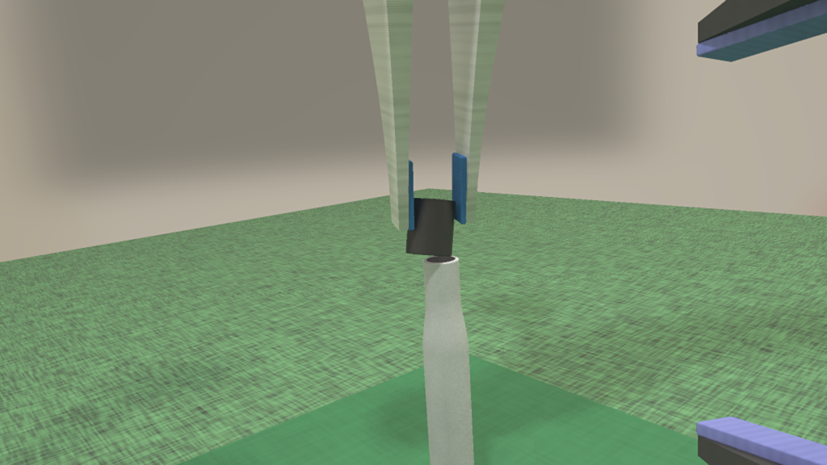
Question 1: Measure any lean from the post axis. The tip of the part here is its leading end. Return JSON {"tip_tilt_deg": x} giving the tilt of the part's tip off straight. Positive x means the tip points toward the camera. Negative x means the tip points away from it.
{"tip_tilt_deg": 11.5}

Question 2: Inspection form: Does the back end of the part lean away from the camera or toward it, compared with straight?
The back end leans 11.5° away from the camera.

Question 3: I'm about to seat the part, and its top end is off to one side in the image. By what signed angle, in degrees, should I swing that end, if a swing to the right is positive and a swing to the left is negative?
-7.1°

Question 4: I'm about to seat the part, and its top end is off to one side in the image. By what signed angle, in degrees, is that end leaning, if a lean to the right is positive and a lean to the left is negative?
7.1°

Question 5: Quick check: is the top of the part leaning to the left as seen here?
No.

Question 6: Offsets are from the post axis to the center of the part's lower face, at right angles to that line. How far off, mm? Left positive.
4.2 mm
